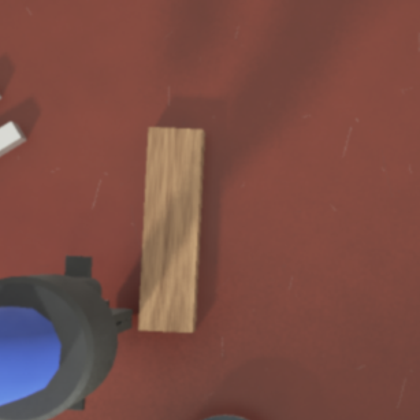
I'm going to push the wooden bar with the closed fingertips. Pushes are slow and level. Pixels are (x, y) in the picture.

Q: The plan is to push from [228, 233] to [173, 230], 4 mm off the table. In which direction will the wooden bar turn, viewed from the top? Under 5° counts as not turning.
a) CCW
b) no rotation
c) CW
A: b
